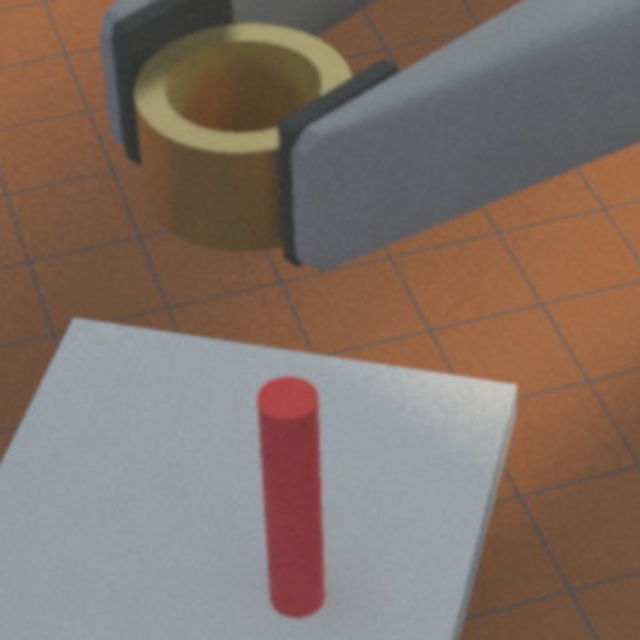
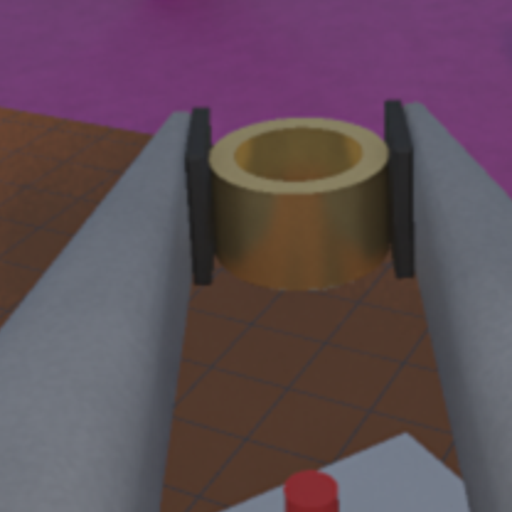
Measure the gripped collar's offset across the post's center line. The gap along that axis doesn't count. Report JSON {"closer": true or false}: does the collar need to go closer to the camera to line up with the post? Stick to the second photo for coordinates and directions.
{"closer": true}
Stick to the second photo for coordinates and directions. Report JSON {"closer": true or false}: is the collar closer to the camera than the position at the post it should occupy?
{"closer": false}
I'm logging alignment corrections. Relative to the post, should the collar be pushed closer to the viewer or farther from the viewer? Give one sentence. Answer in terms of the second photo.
It should be pushed closer to the viewer.
